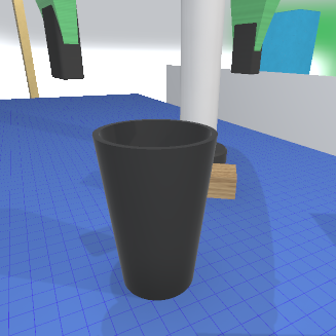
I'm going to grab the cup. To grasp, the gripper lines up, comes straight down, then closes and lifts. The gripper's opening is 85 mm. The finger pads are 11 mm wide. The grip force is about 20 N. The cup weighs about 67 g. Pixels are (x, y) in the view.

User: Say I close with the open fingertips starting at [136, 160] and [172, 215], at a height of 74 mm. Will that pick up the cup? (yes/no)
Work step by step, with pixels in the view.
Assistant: Way in: clear.
The fingers overlap it by 31 mm from their tips.
Width at the pads: 69 mm
Once gripped, the pads press on it head-on.
Weight: about 67 g
Center of mass: [157, 212], 5 mm horizontally from the middle of where it's gripped
The pads can hold that.
Answer: yes
